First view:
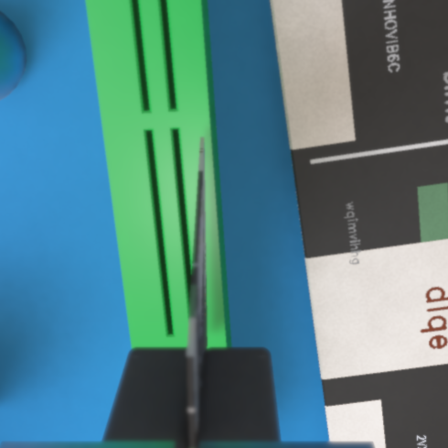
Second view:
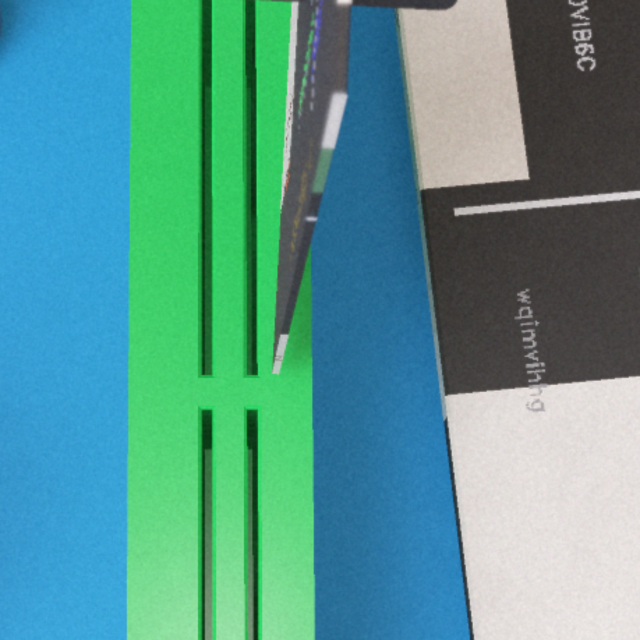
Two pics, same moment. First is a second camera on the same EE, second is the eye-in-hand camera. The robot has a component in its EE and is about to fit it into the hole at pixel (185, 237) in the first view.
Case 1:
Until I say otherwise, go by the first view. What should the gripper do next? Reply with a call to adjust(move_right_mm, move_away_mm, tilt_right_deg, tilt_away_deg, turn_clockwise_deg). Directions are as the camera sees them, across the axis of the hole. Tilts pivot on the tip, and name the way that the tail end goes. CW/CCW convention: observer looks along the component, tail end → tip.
adjust(-4.6, -0.2, -1, 1, -3)

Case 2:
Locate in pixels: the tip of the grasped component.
(204,245)

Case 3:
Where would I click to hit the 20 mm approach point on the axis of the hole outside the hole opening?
(180,279)

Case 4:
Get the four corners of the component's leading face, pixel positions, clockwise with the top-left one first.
(200,142), (204,142), (207,337), (203,337)

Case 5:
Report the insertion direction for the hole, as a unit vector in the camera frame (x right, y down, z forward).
[0.00, -0.44, 0.90]

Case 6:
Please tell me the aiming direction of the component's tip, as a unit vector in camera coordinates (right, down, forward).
[-0.01, -0.43, 0.90]

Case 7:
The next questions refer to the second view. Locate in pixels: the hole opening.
(251,174)

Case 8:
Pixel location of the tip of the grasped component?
(286,174)

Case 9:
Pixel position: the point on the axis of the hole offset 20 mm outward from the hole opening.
(254,115)

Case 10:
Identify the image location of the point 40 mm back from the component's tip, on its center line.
(308,32)

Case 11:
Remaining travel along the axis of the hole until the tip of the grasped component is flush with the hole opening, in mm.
3 mm

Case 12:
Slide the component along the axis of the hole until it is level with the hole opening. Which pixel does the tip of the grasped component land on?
(285,181)

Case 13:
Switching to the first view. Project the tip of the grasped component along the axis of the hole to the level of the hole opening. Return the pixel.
(204,240)

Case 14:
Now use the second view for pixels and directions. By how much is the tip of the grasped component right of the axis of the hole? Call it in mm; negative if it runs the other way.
5
